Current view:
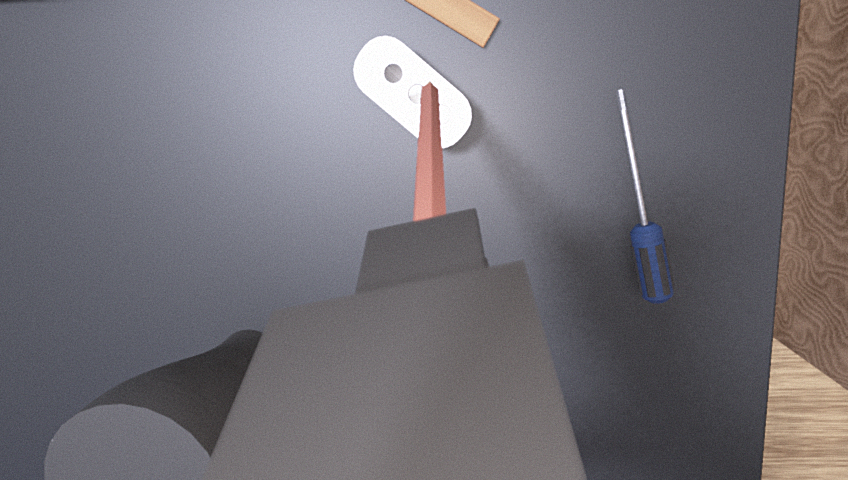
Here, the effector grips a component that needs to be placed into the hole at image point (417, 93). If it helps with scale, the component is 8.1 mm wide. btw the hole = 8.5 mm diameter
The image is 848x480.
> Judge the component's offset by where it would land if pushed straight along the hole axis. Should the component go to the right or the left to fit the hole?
It should go to the left.
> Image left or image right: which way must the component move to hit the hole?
Image left
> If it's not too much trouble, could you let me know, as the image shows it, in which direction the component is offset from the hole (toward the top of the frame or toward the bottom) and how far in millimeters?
Toward the top of the frame, 4.5 mm
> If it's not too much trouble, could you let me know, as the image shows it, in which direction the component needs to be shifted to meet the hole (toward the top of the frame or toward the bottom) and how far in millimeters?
Toward the bottom of the frame, 4.5 mm
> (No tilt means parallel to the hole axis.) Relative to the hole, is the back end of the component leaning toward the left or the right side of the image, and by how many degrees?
Toward the right side, 4 degrees
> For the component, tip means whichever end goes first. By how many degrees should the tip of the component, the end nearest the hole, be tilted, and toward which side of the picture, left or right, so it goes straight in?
4° to the right
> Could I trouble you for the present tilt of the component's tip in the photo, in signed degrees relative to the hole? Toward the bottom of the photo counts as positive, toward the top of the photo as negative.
-18°
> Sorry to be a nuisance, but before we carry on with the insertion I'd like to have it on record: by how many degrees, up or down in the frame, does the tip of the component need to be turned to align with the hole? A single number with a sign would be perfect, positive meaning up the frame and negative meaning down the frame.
-18°
